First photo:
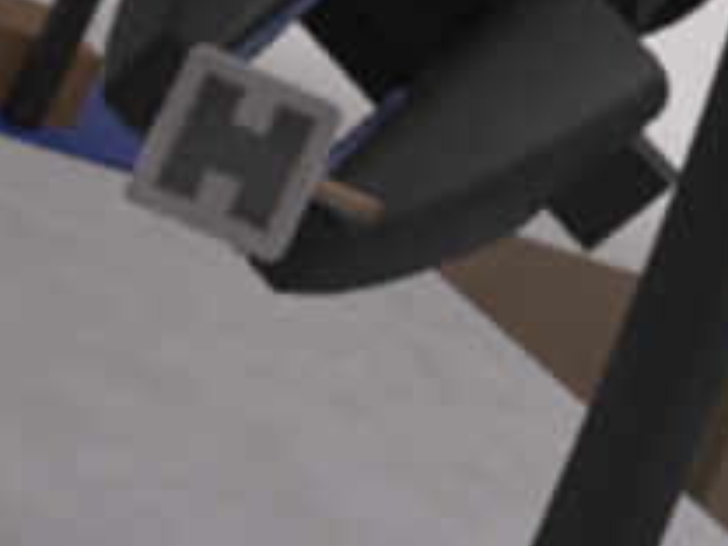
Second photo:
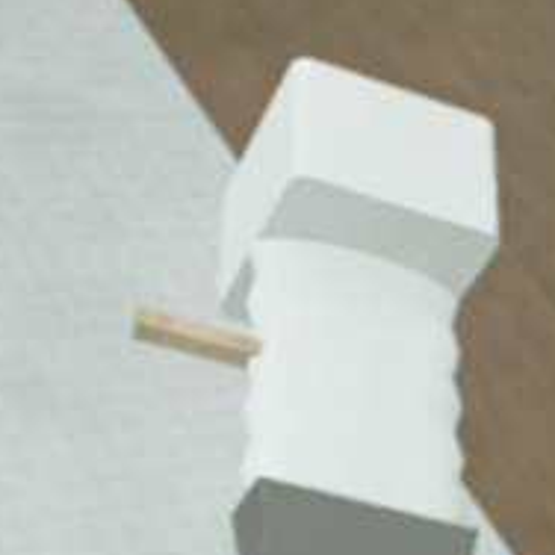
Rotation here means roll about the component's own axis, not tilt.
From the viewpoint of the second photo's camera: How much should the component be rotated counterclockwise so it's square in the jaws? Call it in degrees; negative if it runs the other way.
24
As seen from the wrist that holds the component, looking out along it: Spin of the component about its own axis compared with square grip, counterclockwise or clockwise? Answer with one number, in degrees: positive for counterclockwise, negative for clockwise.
-24
